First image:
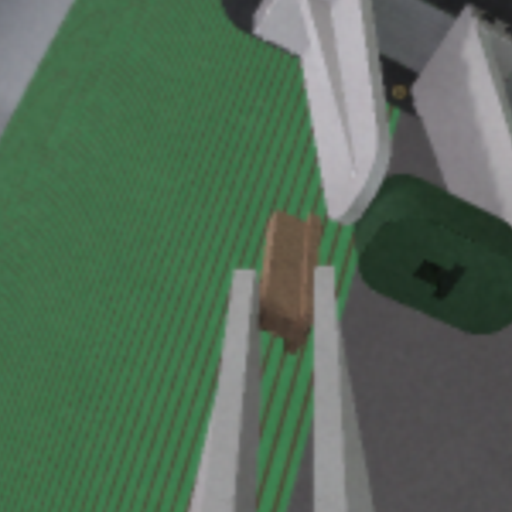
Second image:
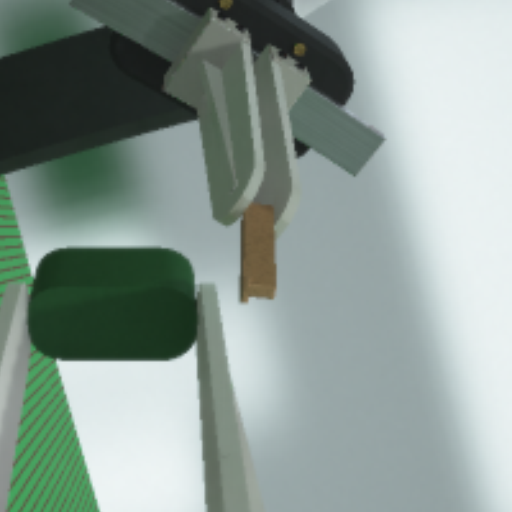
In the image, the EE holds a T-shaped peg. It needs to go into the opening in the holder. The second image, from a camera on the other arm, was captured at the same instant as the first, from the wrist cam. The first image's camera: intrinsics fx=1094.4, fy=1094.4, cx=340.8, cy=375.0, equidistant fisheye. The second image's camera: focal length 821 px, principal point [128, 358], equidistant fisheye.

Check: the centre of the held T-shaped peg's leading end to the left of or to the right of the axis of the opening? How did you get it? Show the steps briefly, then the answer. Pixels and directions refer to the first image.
Leading end at [292, 224], opening at [437, 276]
Gap along the axis ≈ 0.9 mm
Pushed straight in, it lands at [291, 221]
Its miss has a component of 136.4 px to the left
Scale that way ≈ 5.35 px/mm
Offset = 136.4 / 5.35 = 25.5 mm
Final answer: Left
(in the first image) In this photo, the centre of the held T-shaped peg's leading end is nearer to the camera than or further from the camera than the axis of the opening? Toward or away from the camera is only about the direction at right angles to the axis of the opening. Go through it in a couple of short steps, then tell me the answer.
The first image: leading end at [292, 224], opening at [437, 276]
The second image: leading end at [258, 292], opening at [124, 285]
Let g be the gap along the axis, d the offset away from the first image's camera, and s the offset to the right in the first image
s ≈ -25.5 mm
In the first image it looks -15.1 mm out along the axis: 0.58 g + 0.81 d + 0.08 s = -15.1
In the second image it looks -0.2 mm out along the axis: 0.54 g - 0.69 d + 0.48 s = -0.2
Solving: g = 0.9 mm, d = -16.8 mm
Final answer: Nearer
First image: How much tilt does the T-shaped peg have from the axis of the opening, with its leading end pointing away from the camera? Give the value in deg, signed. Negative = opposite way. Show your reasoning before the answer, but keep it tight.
If it were straight, the T-shaped peg would be seen about 32° from end-on
It's seen about 26° from end-on
Its back end leans 32 - 26 = 6° nearer to the camera, so its leading end points further from the camera
Final answer: 6
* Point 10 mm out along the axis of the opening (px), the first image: [444, 306]
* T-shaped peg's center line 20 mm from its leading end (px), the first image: [287, 276]
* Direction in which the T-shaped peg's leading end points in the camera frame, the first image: [0.00, -0.55, 0.83]
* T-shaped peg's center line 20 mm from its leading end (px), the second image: [258, 244]
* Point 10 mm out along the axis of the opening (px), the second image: [125, 262]
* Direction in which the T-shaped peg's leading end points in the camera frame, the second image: [-0.12, 0.66, -0.74]
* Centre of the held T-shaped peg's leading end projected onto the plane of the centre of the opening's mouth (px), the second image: [258, 294]
